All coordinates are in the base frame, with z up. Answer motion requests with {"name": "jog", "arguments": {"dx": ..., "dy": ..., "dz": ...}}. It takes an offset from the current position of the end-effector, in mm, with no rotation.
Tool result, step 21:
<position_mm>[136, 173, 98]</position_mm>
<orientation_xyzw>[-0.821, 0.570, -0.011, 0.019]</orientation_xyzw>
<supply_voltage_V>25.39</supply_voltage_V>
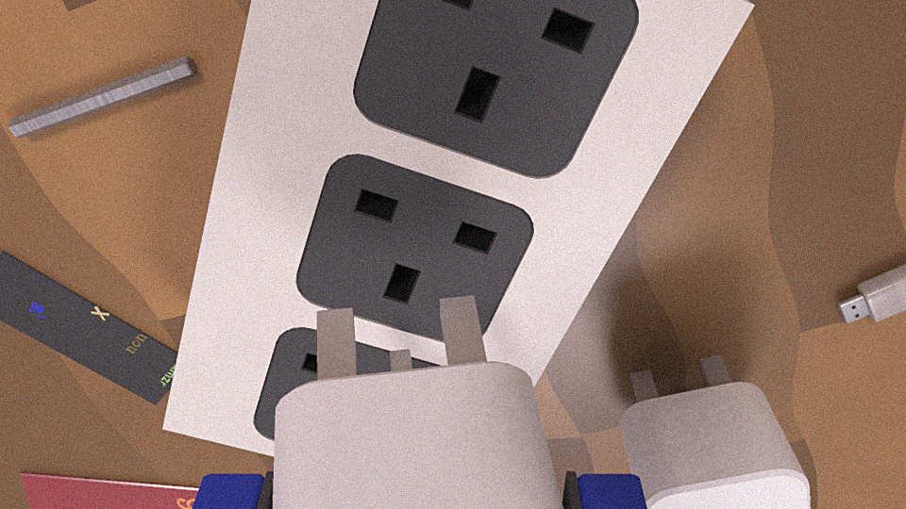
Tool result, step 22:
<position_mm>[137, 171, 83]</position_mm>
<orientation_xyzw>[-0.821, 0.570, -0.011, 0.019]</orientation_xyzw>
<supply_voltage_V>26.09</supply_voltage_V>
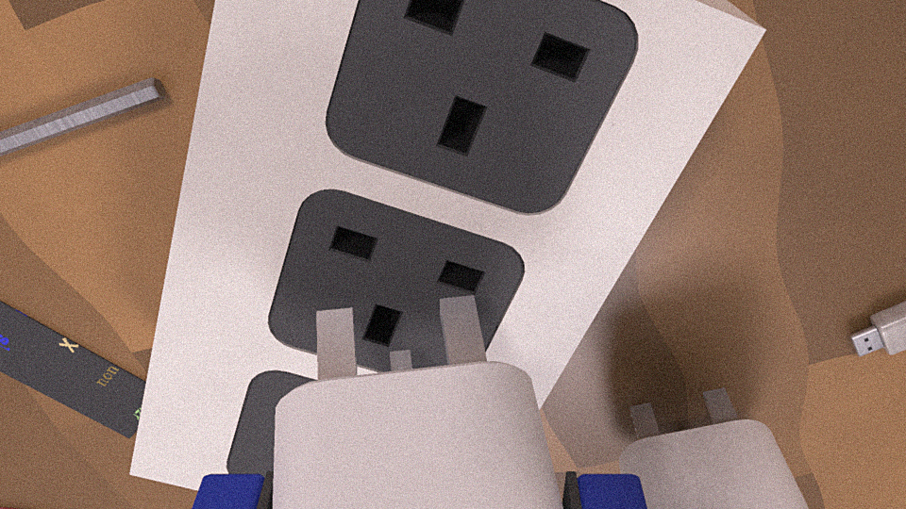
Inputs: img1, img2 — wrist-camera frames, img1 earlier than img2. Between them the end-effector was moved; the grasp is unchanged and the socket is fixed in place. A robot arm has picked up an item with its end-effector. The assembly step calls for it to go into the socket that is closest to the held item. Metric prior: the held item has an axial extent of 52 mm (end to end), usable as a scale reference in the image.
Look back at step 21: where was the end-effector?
[136, 173, 98]
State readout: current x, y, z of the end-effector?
[137, 171, 83]
